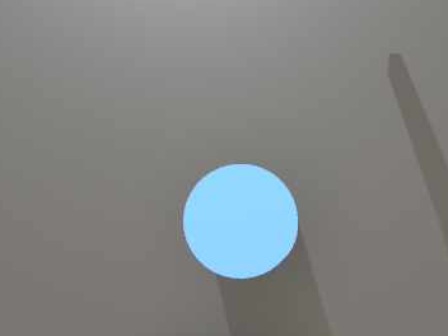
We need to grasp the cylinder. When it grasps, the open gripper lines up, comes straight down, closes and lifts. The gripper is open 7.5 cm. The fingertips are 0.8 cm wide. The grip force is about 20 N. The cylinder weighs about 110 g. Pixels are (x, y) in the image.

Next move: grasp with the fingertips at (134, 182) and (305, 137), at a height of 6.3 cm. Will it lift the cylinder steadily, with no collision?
No
